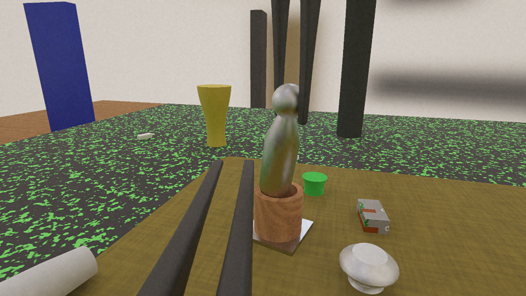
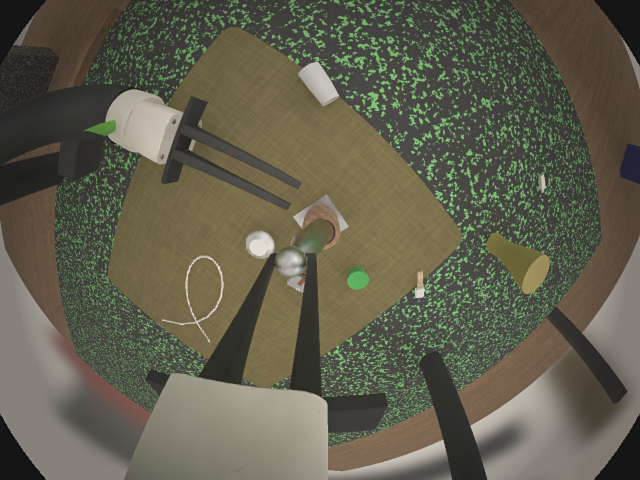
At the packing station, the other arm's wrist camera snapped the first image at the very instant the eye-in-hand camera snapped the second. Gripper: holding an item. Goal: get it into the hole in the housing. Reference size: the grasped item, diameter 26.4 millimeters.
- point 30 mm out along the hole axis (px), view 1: [279, 155]
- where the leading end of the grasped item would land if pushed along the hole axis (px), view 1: [274, 190]
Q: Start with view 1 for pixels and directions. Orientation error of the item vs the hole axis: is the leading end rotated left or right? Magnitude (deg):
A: left, 6°
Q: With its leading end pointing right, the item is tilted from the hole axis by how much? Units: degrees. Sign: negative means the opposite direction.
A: -6
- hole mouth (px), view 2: [320, 232]
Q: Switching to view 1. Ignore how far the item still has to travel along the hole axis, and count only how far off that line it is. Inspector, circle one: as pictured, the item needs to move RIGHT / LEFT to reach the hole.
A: Right
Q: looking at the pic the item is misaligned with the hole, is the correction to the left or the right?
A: to the right
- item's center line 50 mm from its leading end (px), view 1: [283, 134]
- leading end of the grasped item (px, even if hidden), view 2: [321, 230]
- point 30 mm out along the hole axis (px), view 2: [320, 244]
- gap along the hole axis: 3.9 mm
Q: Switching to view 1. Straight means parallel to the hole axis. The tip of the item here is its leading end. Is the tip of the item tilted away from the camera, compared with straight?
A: Yes
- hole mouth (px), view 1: [278, 189]
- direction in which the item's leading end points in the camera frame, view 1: [-0.11, 0.83, 0.54]
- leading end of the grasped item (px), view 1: [274, 185]
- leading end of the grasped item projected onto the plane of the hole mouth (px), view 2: [321, 229]
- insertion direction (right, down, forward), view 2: [0.01, -0.39, 0.92]
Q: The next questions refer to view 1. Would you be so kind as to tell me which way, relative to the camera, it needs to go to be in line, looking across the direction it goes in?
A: Away from the camera
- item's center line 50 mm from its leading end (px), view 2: [303, 248]
